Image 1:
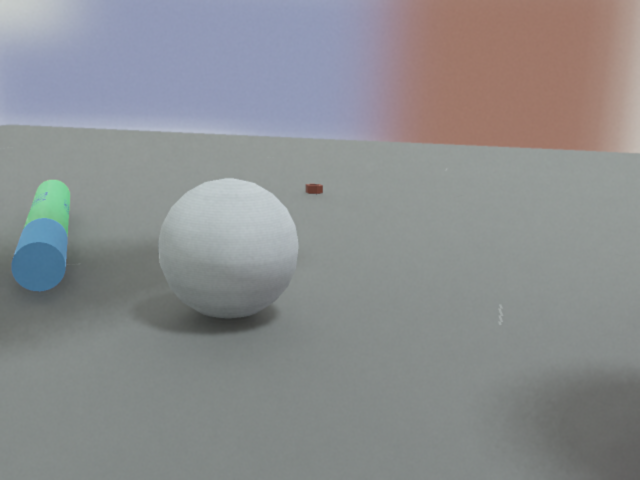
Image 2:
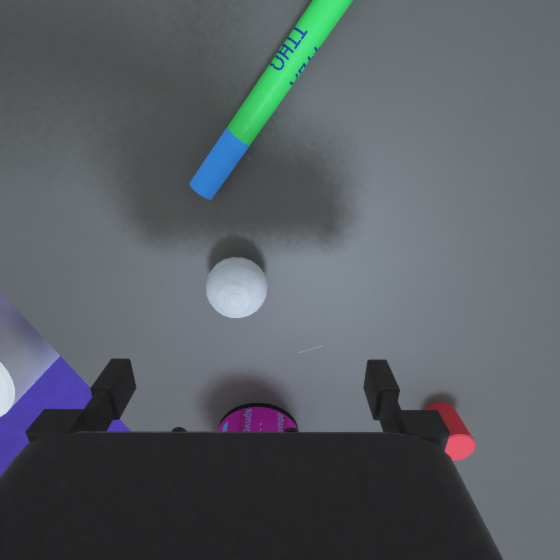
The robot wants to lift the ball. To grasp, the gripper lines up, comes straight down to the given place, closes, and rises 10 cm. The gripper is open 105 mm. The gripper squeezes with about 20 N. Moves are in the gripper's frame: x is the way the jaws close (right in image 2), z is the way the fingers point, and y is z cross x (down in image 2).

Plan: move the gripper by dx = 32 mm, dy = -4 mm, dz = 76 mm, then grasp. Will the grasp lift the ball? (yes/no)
no

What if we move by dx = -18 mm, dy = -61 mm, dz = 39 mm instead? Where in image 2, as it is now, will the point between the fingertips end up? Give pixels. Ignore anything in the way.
(214, 219)

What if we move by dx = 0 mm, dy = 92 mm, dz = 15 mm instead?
(256, 476)

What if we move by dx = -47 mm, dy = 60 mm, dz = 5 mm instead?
(167, 454)
